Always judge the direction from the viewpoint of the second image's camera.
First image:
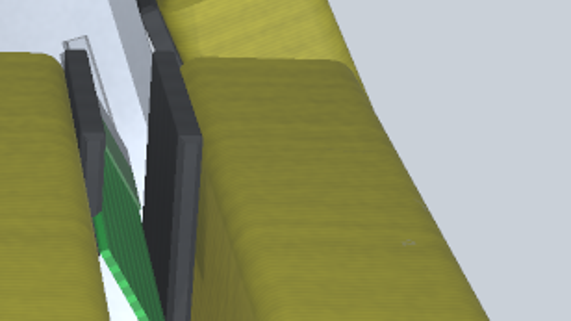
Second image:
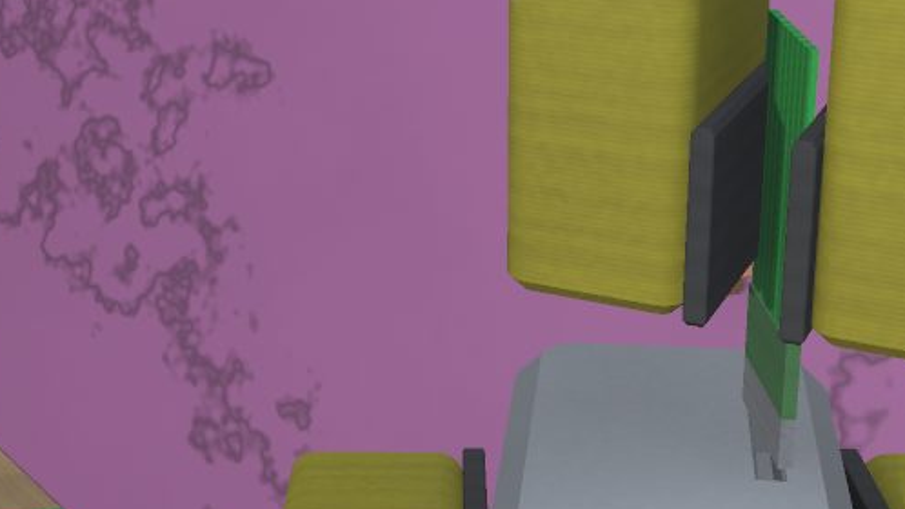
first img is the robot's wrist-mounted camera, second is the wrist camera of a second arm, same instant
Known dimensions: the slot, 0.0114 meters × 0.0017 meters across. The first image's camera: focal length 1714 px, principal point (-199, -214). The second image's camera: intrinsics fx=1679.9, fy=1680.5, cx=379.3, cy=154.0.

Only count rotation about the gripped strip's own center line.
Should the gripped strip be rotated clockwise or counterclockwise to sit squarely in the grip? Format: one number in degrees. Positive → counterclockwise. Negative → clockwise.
-29
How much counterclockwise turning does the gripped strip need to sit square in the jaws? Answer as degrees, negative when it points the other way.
-29
